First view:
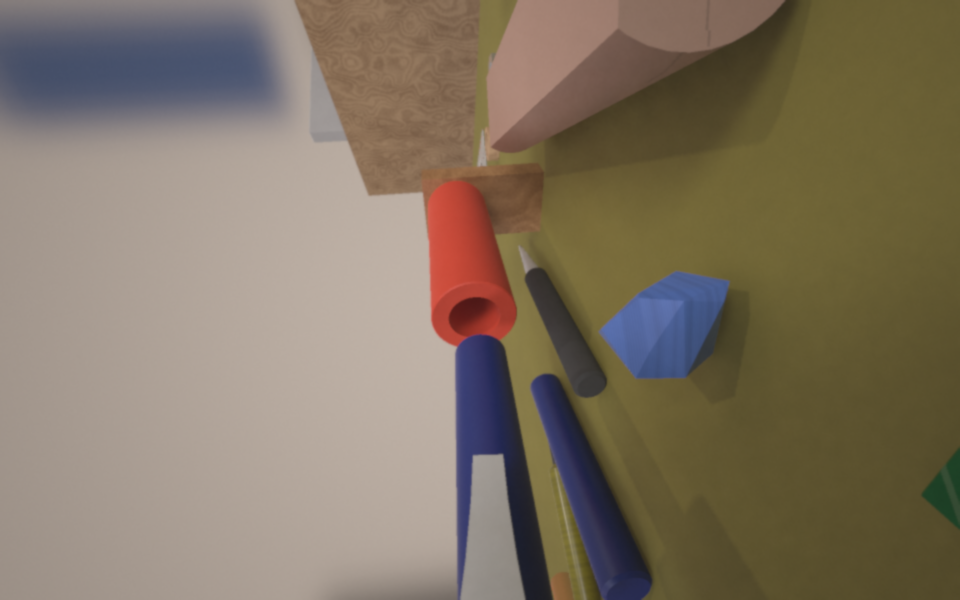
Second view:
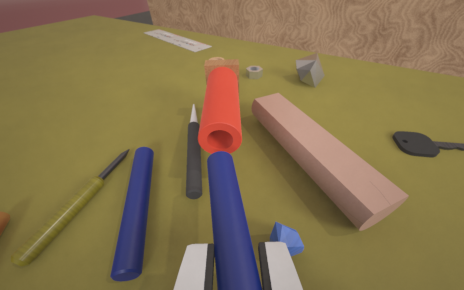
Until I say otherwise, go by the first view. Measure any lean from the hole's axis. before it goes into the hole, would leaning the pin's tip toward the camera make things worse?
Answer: no
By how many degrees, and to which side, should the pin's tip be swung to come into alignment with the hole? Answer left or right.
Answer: 2 degrees, left
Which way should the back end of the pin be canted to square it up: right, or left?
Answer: It should be canted right.
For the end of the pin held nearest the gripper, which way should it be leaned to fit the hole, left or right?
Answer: right
